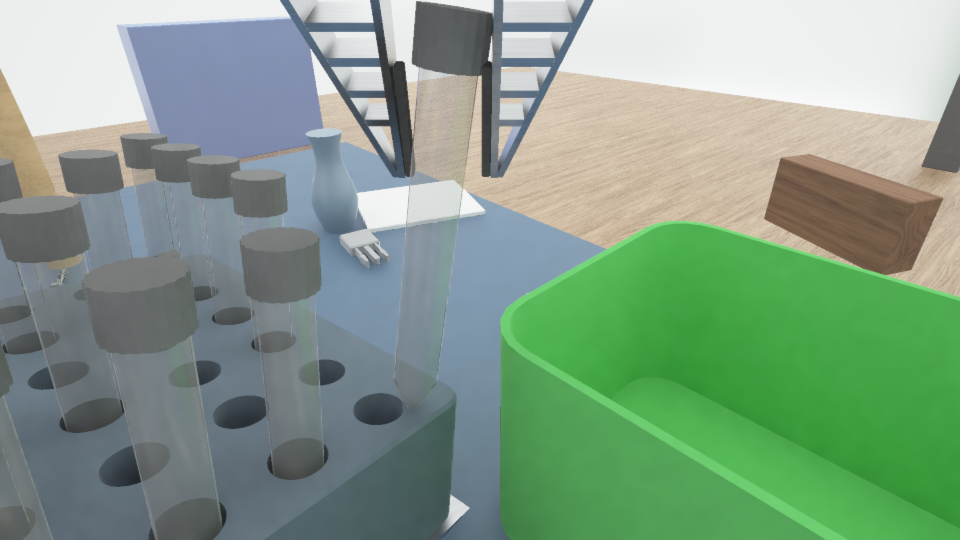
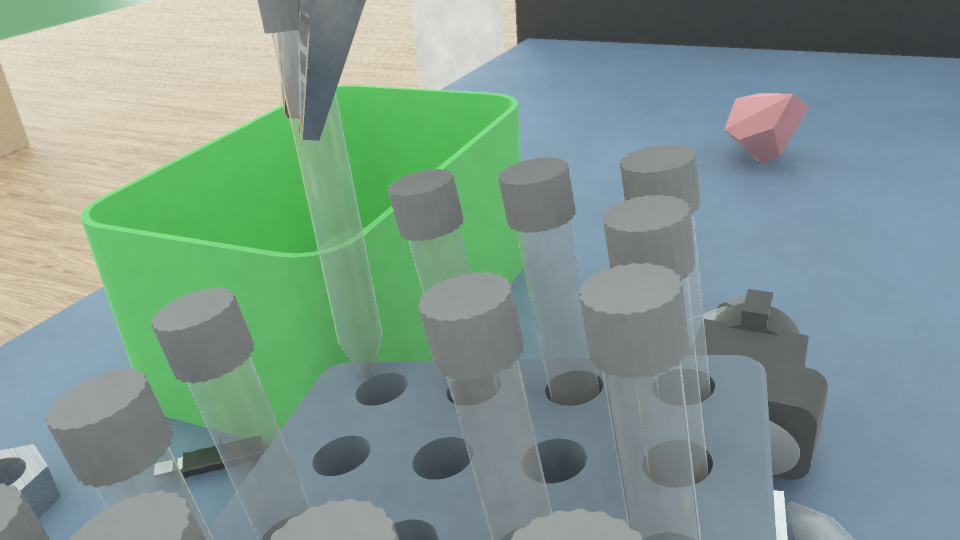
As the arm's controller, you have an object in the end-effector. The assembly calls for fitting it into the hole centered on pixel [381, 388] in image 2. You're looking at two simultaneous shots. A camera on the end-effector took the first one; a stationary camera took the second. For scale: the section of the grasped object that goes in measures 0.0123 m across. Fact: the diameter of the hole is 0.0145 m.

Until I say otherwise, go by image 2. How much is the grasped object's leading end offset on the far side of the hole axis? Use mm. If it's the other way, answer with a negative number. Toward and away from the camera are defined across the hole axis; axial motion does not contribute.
9.4

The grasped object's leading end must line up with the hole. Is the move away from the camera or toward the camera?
Toward

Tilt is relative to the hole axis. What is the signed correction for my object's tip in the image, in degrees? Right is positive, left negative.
5.8°

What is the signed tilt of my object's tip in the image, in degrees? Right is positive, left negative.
-5.8°

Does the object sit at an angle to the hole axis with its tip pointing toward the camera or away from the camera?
Toward

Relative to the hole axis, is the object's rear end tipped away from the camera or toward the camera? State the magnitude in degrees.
4.7° away
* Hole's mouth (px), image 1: (378,408)
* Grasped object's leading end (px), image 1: (412,406)
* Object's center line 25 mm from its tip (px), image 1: (420,337)
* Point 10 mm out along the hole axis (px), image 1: (378,379)
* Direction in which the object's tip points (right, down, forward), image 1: [-0.14, 0.87, 0.48]
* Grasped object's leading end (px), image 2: (367,373)
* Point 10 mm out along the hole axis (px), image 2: (371,358)
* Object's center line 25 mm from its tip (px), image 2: (350,291)
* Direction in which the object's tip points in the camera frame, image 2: [0.13, 0.93, 0.35]
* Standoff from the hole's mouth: 0.3 mm
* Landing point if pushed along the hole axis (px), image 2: (367,374)
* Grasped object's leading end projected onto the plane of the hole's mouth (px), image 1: (412,407)
